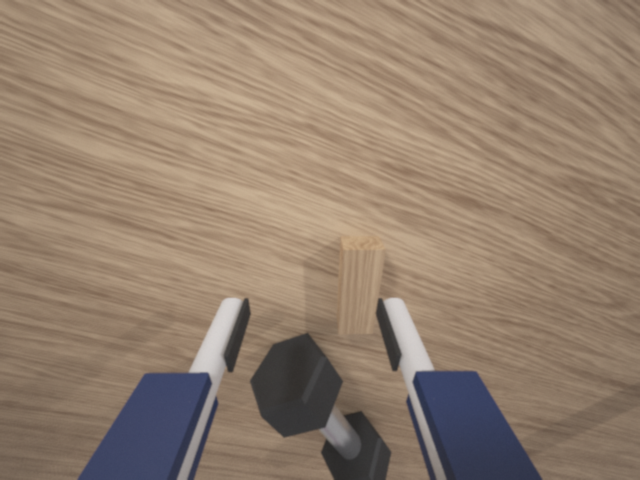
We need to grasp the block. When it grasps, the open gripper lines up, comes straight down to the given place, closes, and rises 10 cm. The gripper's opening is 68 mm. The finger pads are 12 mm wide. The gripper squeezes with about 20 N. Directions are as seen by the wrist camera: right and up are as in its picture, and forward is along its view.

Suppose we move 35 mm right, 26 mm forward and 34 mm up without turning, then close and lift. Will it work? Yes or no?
Yes

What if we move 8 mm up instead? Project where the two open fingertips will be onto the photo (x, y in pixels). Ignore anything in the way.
(250, 290) and (376, 290)

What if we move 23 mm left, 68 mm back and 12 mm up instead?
(87, 330) and (349, 330)

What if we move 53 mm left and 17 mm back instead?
(125, 315) and (273, 315)
